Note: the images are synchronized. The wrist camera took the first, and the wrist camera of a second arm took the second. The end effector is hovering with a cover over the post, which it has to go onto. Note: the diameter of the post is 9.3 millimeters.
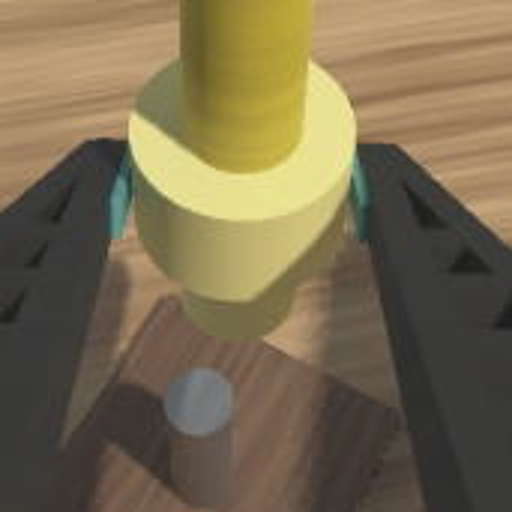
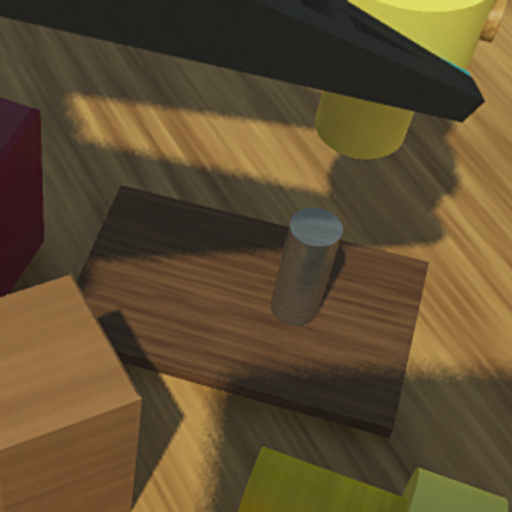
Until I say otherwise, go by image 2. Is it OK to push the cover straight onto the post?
No. Shift the cover 2 mm to the left and 5 mm further from the camera. Then slide it straight on.
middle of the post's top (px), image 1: (199, 400)
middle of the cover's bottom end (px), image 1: (237, 290)
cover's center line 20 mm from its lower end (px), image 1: (240, 184)
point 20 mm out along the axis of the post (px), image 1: (194, 321)
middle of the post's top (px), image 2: (316, 226)
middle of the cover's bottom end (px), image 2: (359, 128)
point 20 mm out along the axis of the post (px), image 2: (339, 141)
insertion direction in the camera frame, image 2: [0.00, 0.57, 0.82]
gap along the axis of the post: 27 mm
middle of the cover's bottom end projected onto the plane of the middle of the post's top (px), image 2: (323, 249)
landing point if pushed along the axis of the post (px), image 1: (239, 403)
